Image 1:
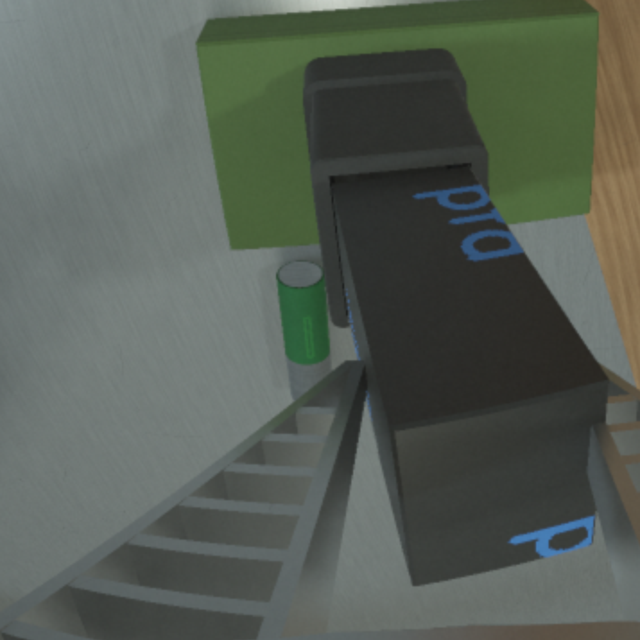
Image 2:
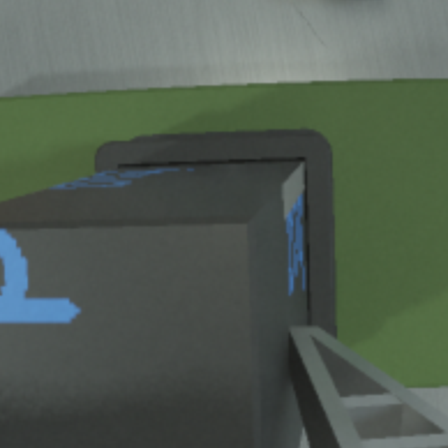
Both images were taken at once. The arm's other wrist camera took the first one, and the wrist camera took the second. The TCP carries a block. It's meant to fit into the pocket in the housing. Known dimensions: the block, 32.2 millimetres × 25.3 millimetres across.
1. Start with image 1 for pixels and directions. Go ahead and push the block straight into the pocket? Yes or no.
No. Swing the block's tail end 5° left and 3° farther from the camera, pivoting on its tip. Then push it straight in.
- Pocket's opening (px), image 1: [405, 244]
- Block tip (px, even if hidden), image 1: [406, 250]
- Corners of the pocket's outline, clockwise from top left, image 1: [328, 175], [471, 162], [474, 302], [346, 316]
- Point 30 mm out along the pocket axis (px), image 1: [427, 347]
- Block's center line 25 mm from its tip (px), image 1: [435, 325]
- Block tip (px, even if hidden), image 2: [214, 282]
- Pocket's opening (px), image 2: [215, 279]
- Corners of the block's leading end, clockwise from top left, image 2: [122, 171], [299, 165], [305, 391], [134, 390]
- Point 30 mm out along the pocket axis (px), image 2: [196, 310]
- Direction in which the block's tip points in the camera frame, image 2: [0.22, -0.16, 0.96]
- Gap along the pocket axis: 0.002 m
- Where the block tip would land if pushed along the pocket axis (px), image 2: [215, 280]
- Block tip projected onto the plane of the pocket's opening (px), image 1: [405, 244]
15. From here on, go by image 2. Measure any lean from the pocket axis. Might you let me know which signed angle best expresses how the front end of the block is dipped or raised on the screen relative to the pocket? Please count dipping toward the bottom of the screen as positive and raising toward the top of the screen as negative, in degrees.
-4°
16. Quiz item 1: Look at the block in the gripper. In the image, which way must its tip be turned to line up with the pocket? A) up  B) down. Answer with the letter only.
B
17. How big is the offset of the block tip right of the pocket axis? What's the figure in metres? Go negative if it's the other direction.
0.000
